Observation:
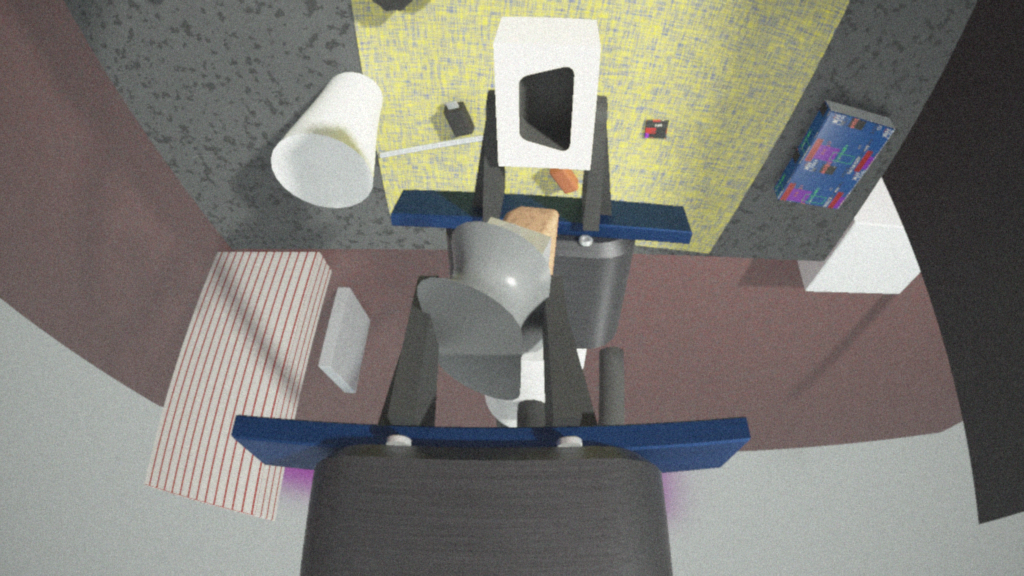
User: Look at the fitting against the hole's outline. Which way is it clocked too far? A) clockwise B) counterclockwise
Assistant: A
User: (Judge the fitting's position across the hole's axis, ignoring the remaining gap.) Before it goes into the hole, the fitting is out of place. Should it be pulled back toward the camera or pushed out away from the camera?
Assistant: Pulled back
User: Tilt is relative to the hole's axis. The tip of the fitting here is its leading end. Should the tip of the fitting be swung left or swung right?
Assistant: It should be swung left.
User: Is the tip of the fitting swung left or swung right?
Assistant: It's swung right.
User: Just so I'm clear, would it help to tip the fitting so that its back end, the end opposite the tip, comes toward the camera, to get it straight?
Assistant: Yes
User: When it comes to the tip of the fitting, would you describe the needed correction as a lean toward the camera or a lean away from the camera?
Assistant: Away
